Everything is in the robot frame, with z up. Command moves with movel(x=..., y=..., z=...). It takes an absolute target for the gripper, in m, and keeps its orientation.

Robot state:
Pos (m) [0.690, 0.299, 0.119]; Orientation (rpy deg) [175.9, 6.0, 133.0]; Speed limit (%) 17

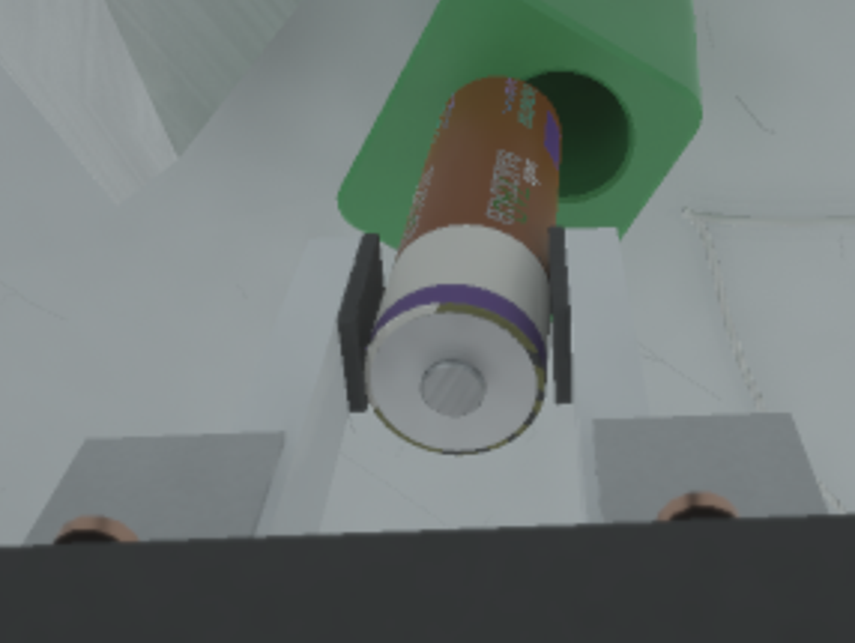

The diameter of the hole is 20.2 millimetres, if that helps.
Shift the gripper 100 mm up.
movel(x=0.690, y=0.299, z=0.219)

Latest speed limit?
17%
